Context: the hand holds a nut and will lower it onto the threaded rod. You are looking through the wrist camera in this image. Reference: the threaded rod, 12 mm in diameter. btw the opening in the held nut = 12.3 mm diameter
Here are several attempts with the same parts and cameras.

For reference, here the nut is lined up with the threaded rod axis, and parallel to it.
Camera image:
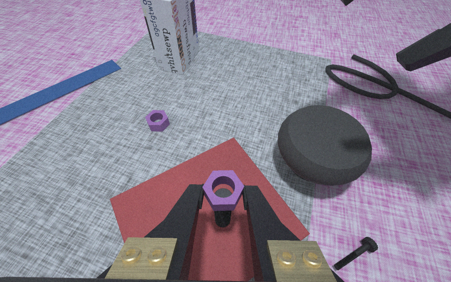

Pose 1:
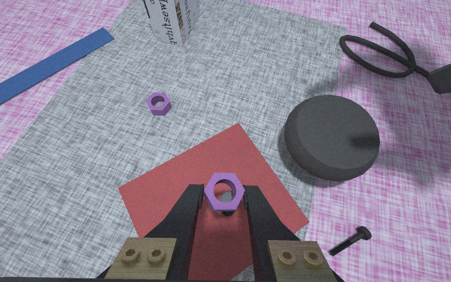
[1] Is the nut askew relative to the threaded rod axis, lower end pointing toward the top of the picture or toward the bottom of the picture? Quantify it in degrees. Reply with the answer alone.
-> up, 1°
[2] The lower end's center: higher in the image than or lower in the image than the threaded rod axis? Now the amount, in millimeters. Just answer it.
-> higher, 2 mm
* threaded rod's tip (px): (229, 200)
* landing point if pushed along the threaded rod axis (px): (221, 196)

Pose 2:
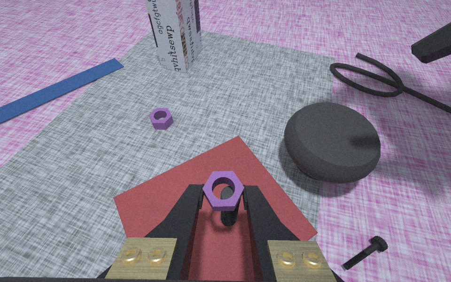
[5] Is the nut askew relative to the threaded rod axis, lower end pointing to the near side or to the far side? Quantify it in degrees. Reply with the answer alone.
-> far side, 5°
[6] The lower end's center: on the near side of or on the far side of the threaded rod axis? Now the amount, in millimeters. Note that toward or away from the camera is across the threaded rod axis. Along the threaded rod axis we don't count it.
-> 0 mm
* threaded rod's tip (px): (230, 194)
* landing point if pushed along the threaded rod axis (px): (223, 194)

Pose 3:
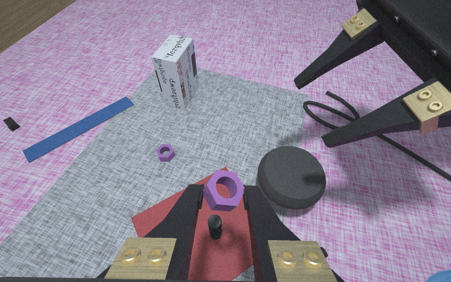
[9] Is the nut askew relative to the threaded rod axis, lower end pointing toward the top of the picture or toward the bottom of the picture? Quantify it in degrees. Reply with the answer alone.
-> up, 1°
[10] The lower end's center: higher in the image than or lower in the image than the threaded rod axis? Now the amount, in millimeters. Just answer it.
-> lower, 5 mm
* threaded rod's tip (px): (214, 221)
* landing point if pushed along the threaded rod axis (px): (220, 226)

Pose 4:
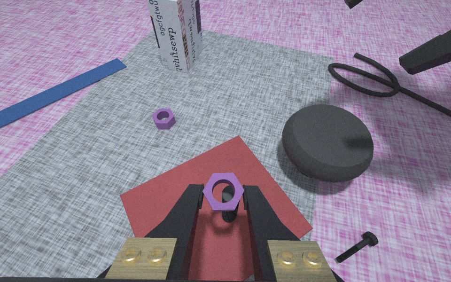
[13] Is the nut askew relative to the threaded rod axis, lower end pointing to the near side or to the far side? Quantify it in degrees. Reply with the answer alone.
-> far side, 12°
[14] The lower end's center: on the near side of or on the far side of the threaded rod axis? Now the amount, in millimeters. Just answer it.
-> near side, 4 mm
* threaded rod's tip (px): (231, 193)
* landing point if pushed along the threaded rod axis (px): (223, 199)

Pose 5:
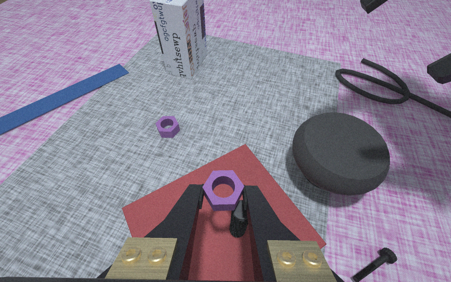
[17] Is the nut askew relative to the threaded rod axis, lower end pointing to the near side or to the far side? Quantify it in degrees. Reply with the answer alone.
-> 0°
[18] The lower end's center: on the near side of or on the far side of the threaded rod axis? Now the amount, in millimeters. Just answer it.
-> far side, 5 mm
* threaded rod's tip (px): (242, 209)
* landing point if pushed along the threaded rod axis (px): (223, 197)

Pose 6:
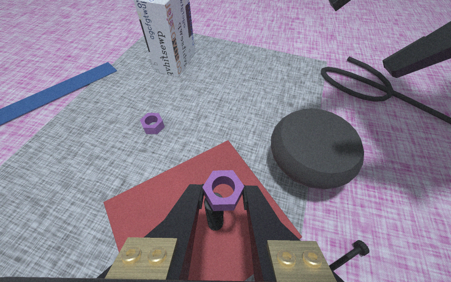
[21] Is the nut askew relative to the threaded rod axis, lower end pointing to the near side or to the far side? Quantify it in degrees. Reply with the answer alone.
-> 0°
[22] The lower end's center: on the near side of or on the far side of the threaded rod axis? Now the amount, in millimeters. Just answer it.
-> far side, 2 mm
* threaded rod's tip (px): (214, 201)
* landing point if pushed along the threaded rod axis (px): (223, 198)

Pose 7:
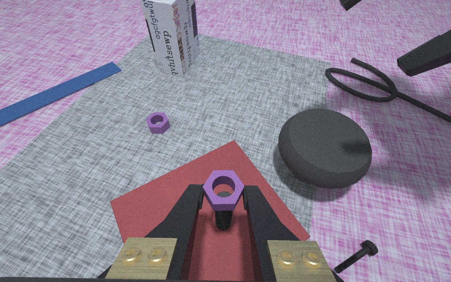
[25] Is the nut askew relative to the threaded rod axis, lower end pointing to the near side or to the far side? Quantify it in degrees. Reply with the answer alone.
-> near side, 1°
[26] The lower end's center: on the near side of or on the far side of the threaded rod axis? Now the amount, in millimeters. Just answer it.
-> far side, 1 mm
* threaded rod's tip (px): (224, 200)
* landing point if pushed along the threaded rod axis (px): (223, 198)
